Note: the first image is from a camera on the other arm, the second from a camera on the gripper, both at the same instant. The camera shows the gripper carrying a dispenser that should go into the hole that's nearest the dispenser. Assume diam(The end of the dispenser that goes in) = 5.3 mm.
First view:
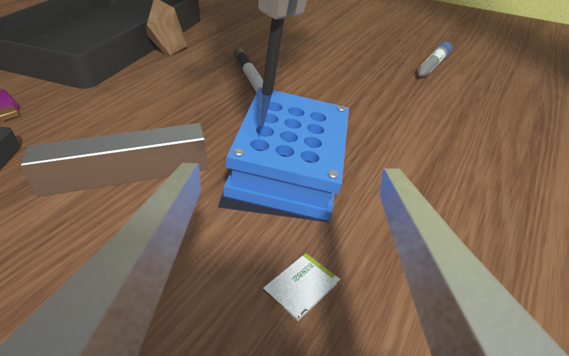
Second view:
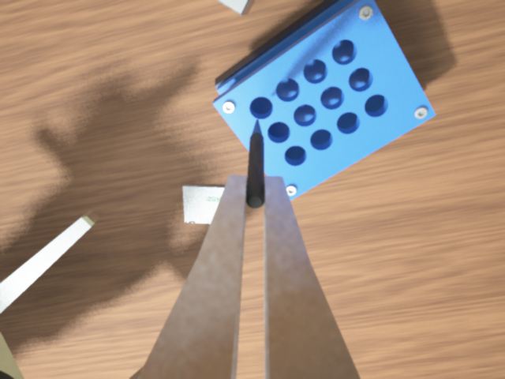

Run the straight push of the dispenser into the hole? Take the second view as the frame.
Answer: Yes. It's lined up and straight, so slide it straight in.
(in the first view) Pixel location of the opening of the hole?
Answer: (259, 144)
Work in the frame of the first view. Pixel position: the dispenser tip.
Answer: (261, 128)
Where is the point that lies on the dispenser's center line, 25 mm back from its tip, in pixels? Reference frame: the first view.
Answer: (267, 88)
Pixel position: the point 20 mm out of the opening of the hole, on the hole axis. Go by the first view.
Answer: (264, 116)
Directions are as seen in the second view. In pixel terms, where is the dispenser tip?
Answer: (257, 120)
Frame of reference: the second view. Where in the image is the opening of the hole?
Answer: (261, 108)
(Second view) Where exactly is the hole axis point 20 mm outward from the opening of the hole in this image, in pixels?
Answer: (261, 122)
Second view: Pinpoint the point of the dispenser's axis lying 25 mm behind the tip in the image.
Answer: (256, 141)
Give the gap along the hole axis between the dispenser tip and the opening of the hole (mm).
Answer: 13.2
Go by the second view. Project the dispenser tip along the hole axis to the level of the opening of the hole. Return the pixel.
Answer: (257, 110)
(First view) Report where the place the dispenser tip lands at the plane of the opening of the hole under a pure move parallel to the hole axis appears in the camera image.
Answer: (259, 147)
